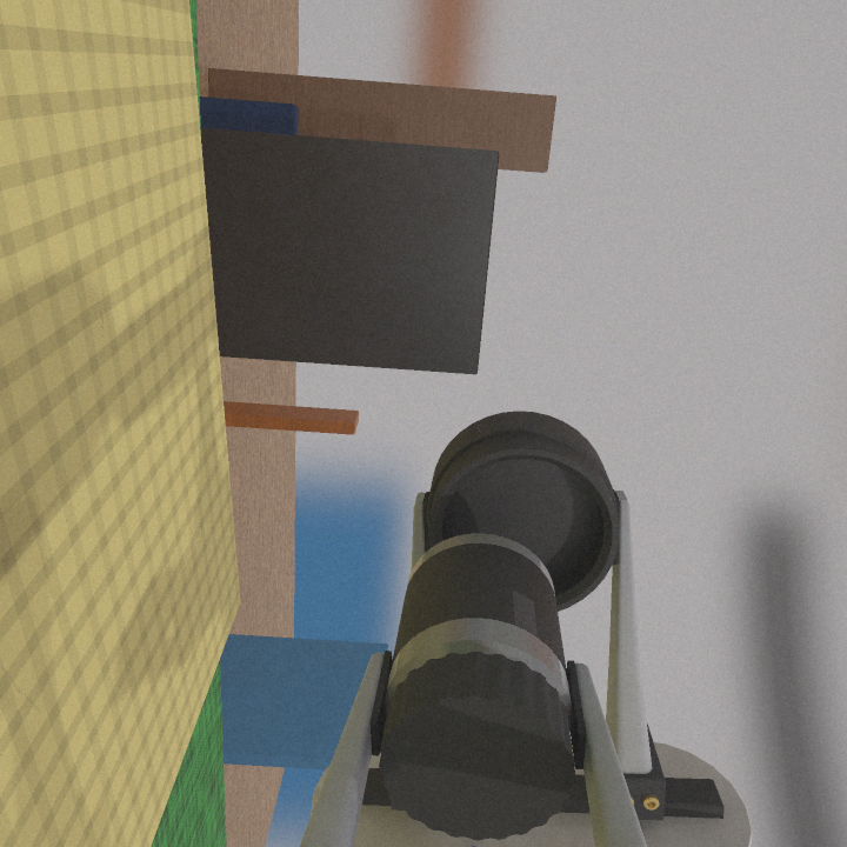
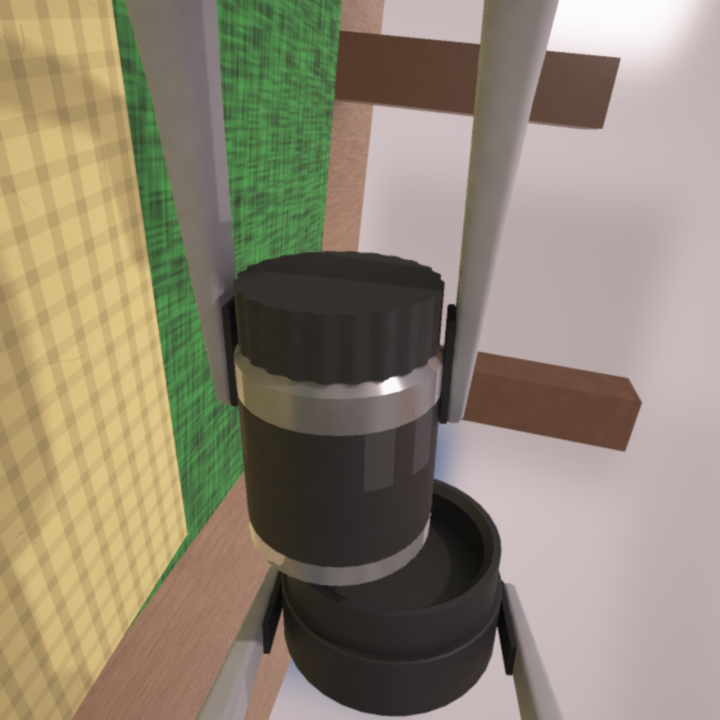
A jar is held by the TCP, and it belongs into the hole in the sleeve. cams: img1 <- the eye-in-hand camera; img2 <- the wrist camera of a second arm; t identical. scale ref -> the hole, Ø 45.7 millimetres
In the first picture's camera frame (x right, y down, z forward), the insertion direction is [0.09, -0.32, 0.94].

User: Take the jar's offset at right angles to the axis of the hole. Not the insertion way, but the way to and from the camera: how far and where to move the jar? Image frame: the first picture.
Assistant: 11.2 mm closer to the camera
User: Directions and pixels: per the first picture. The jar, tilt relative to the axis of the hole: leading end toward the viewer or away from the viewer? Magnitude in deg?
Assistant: Toward, 3°
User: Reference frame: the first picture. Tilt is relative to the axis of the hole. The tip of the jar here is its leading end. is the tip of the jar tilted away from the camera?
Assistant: no
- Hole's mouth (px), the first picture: (522, 536)
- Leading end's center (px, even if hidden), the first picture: (480, 592)
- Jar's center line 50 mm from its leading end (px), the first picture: (476, 741)
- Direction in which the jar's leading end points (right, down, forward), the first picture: [0.09, -0.37, 0.92]
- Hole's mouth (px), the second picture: (392, 531)
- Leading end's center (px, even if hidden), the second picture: (340, 522)
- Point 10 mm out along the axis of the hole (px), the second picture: (394, 498)
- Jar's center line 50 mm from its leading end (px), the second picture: (339, 315)
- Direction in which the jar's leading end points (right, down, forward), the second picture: [-0.02, 0.90, 0.43]
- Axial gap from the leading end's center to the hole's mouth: 10.7 mm
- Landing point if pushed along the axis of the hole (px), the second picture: (339, 559)
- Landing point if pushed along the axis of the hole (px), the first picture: (480, 571)
